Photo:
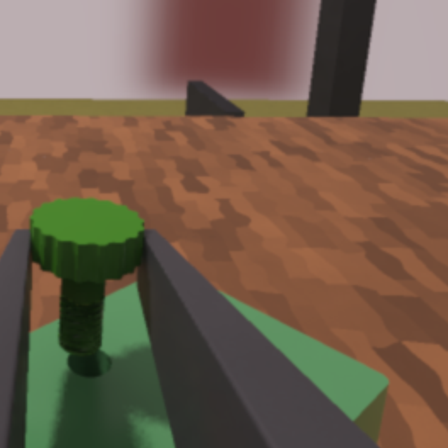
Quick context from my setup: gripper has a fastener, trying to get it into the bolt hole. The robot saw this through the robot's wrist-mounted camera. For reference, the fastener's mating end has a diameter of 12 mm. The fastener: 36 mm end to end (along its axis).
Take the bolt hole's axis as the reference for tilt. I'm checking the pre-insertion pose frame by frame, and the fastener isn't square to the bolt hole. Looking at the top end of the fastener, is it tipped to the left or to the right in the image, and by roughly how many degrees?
To the right, about 2°
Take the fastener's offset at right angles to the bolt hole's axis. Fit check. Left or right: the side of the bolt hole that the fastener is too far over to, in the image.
Left
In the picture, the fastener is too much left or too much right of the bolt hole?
Too much left
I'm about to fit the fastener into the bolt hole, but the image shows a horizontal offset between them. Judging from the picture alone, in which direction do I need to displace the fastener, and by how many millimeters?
Right, 2.7 mm.
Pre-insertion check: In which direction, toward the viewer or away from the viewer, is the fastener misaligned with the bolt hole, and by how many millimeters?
Toward the viewer, 1.0 mm
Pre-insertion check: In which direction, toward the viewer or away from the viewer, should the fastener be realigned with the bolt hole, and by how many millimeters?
Away from the viewer, 1.0 mm
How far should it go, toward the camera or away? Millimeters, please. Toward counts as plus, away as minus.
-1.0 mm
